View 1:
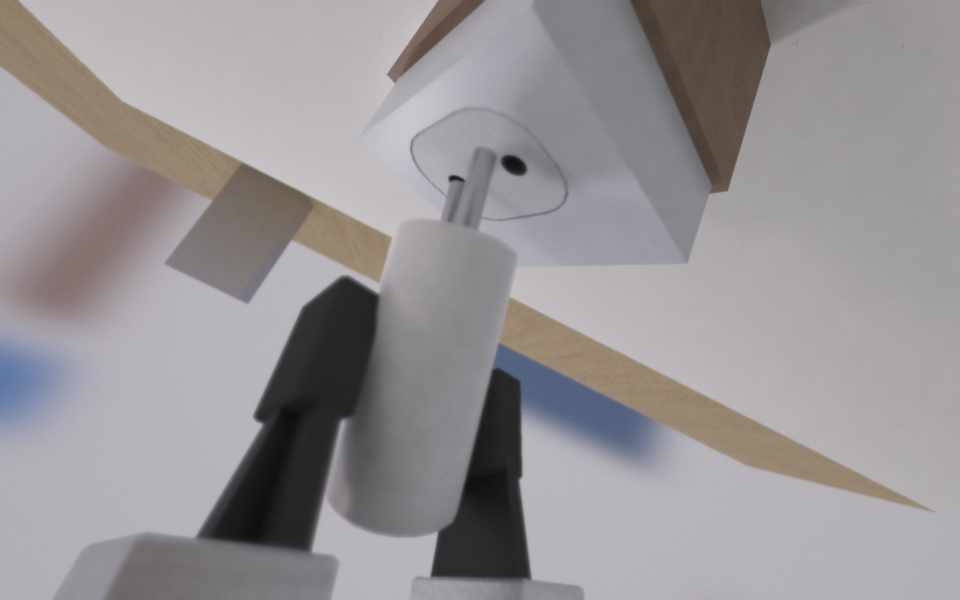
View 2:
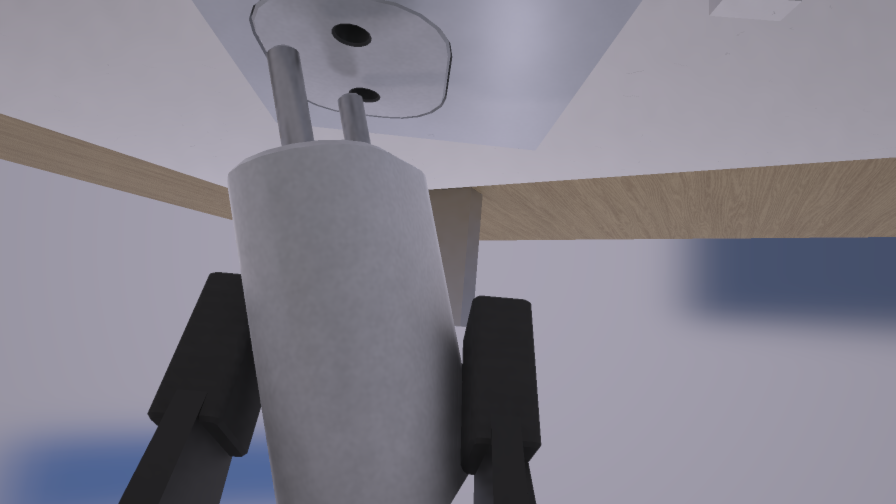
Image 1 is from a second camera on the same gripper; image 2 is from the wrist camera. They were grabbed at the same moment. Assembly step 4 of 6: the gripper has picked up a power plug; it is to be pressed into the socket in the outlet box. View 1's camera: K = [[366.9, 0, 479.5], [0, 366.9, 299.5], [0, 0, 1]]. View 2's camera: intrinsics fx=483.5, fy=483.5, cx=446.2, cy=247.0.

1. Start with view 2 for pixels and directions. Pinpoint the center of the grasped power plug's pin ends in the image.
[320, 76]
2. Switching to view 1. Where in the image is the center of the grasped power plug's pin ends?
[471, 169]
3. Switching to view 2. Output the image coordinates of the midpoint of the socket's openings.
[358, 68]
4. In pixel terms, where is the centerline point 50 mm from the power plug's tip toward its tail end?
[376, 398]
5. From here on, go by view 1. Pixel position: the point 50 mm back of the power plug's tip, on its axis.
[407, 413]
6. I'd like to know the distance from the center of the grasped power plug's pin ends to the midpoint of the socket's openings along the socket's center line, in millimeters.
4.1 mm
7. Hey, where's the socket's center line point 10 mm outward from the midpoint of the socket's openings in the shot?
[464, 211]
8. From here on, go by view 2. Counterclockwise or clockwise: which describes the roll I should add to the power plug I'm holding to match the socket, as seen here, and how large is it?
Clockwise, 22°.
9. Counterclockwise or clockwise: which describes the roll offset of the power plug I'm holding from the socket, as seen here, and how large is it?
Counterclockwise, 22°.
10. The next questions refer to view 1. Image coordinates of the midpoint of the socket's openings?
[484, 175]
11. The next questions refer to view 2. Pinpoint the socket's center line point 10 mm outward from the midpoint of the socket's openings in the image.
[351, 125]
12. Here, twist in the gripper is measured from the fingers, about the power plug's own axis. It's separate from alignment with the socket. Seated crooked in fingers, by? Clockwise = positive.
-20°
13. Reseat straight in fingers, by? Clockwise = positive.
+20°
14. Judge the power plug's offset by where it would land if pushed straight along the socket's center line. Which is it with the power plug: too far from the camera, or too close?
Too close to the camera, 2.7 mm.
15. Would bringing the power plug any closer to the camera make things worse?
Yes
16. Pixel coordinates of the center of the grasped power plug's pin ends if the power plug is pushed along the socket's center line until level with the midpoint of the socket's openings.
[323, 52]
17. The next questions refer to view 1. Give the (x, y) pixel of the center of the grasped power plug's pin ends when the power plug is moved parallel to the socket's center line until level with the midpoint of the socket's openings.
[479, 154]
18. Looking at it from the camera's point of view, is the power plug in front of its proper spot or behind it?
front
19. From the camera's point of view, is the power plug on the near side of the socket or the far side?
The near side.
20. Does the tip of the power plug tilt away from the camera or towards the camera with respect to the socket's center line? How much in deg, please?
Towards, 9°
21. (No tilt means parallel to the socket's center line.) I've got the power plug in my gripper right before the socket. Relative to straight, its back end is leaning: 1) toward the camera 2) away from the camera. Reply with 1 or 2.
2
